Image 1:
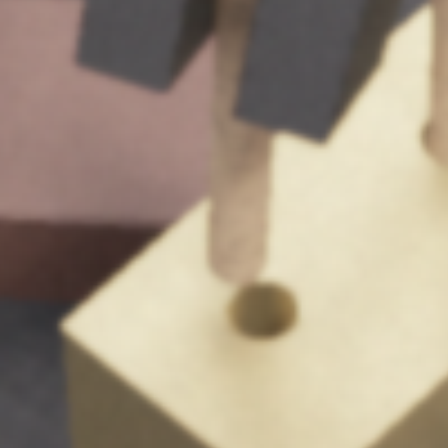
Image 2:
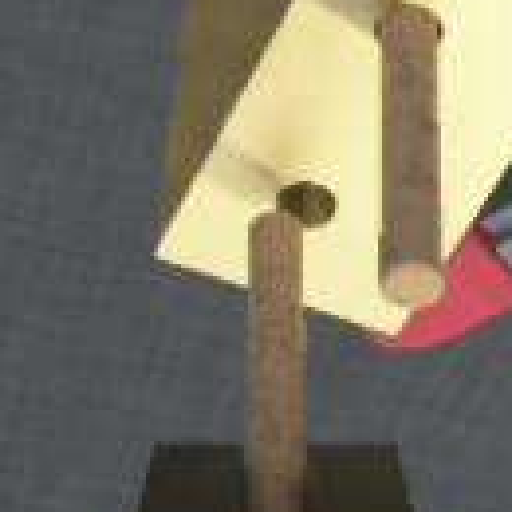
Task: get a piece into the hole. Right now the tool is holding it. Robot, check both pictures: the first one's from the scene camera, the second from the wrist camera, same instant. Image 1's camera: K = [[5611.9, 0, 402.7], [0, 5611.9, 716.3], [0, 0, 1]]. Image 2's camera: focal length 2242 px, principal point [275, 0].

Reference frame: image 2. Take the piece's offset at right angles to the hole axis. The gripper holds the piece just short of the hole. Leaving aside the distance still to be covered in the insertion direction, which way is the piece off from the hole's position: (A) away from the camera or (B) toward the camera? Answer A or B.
B
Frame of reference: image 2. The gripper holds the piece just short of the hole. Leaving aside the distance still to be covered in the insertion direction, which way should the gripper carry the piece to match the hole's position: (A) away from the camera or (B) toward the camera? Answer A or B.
A
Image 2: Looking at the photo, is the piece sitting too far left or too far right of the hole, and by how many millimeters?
Too far left, 2 mm
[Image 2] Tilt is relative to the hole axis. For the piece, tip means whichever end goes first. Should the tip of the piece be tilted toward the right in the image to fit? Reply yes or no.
yes
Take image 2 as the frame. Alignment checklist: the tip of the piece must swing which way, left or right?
right
